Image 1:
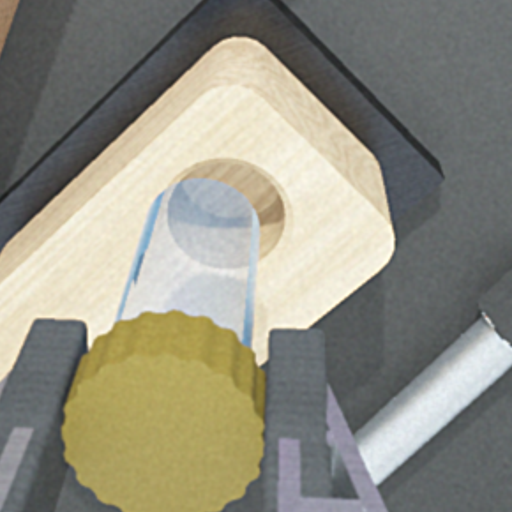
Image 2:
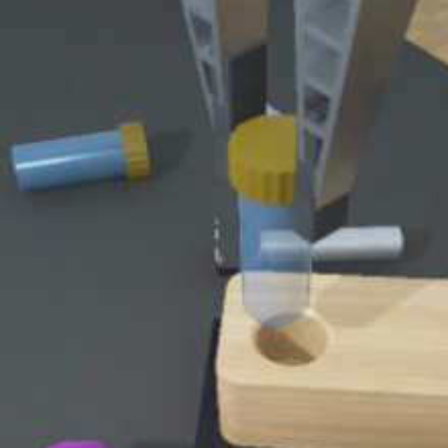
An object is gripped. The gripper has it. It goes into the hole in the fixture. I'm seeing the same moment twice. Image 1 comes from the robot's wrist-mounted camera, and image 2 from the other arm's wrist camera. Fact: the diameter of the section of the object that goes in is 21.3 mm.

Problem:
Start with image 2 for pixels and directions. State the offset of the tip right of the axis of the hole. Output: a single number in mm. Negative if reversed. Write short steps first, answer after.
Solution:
Tip at (276,303), hole at (292,335)
Gap along the axis ≈ 24.0 mm
Pushed straight in, it lands at (275,354)
Its miss has a component of 16.2 px left
Scale that way ≈ 2.95 px/mm
Offset = 16.2 / 2.95 = 5.5 mm
Final answer: -5.5
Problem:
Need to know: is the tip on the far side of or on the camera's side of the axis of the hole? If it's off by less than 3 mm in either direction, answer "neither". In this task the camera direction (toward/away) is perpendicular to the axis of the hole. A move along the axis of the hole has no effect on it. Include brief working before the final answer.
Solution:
Image 2: tip at (276,303), hole at (292,335)
Image 1: tip at (202,229), hole at (225,220)
Let g be the gap along the axis, d the offset away from image 2's camera, and s the offset to the right in image 2
s ≈ -5.5 mm
In image 2 it looks 9.9 mm out along the axis: 0.68 g + 0.73 d + 0.01 s = 9.9
In image 1 it looks -4.0 mm across the axis (right is positive): 0.82 d - 0.58 s = -4.0
Solving: g = 24.1 mm, d = -8.8 mm
Final answer: camera's side
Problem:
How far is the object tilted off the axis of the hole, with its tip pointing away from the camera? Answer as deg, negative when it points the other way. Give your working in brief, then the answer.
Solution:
If it were straight, the object would be seen about 45° from end-on
It's seen about 45° from end-on
Its tail end leans 45 - 45 = 0°
Final answer: 0
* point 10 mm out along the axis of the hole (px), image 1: (222,242)
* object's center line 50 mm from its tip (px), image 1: (172,390)
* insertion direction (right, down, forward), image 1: [0.04, -0.40, 0.92]
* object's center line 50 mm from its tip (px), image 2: (277,175)
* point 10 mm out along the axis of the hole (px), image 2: (292,314)
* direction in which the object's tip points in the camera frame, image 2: [0.02, 0.65, 0.76]
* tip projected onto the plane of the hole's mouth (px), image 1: (211,176)
